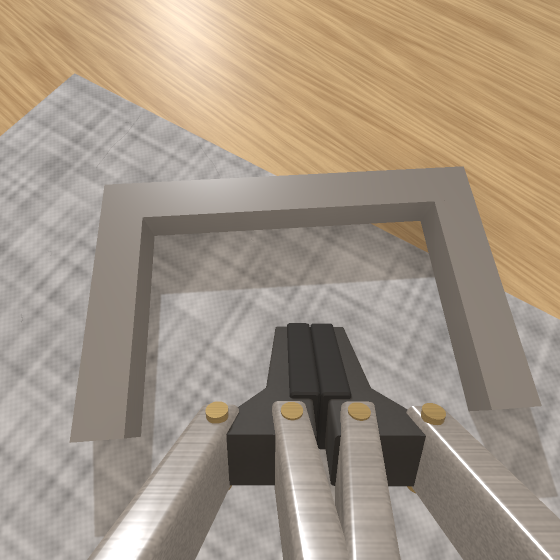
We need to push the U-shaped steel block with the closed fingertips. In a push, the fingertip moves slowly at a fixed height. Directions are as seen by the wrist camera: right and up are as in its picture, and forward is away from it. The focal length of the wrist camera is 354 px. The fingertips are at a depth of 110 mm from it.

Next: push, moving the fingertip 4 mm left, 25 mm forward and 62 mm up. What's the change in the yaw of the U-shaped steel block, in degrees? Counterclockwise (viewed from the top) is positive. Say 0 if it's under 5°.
0

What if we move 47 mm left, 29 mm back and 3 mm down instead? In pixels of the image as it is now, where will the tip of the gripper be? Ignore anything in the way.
(112, 384)
